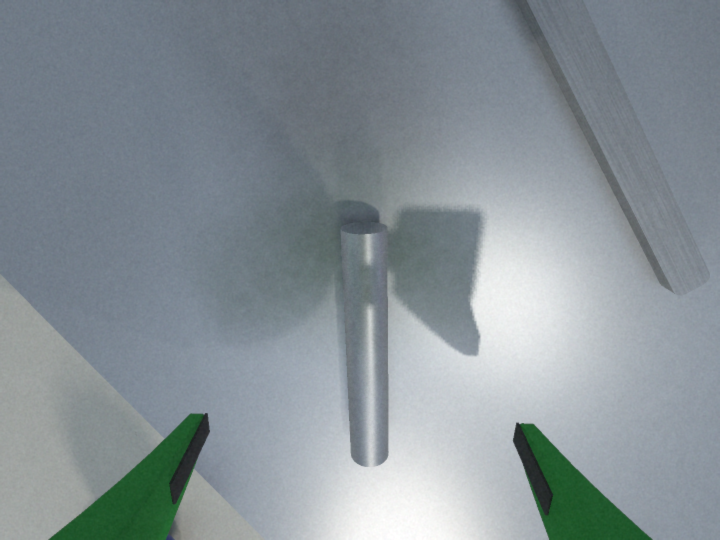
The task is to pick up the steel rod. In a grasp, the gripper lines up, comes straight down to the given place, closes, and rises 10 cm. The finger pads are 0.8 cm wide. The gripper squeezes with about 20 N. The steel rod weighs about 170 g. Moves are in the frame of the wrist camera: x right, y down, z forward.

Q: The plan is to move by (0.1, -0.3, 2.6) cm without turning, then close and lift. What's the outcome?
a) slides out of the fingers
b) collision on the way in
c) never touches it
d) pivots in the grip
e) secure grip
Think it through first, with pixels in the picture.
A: Open fingertips: (234, 394) and (495, 401)
Their height above the table: 0.8 cm
Way in: clear.
The fingers overlap it by 0.9 cm from their tips.
Width at the pads: 1.6 cm
Once gripped, the pads press on it head-on.
Weight: about 170 g
Center of mass: (367, 351), 2.2 cm horizontally from the middle of where it's gripped
The pads can hold that.
Answer: e
